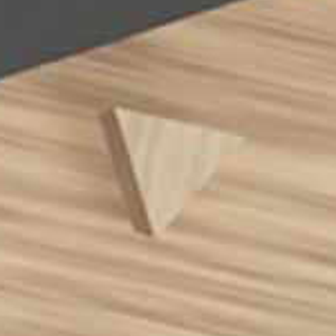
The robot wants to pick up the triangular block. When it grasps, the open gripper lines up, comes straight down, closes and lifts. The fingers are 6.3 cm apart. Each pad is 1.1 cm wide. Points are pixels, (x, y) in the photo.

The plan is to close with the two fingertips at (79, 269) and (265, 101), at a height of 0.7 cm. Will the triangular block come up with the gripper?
Yes
